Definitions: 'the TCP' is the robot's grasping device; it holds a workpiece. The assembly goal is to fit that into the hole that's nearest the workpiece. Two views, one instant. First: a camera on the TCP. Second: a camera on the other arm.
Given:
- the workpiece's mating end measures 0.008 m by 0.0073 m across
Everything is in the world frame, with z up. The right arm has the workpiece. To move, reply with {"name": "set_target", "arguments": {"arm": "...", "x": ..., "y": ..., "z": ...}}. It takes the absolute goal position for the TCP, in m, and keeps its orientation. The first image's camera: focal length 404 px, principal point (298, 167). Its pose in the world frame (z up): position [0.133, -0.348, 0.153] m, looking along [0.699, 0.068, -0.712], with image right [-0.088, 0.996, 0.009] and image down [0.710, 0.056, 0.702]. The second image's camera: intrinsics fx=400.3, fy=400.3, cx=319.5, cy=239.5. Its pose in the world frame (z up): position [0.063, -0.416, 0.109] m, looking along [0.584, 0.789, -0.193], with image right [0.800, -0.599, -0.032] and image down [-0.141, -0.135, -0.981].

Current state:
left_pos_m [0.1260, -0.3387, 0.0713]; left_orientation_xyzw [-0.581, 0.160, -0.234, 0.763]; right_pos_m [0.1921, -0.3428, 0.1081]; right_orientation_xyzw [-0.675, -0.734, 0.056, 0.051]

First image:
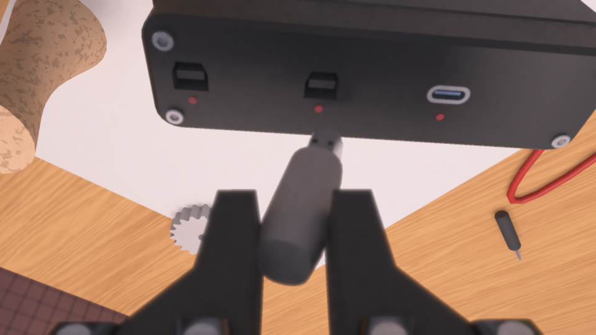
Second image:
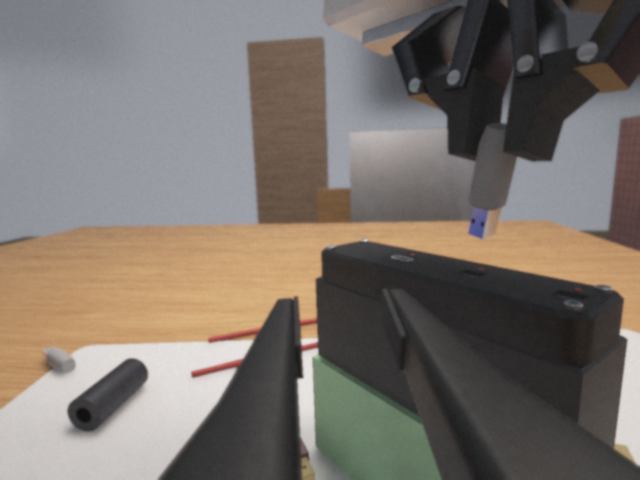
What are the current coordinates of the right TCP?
[0.1921, -0.3428, 0.1081]
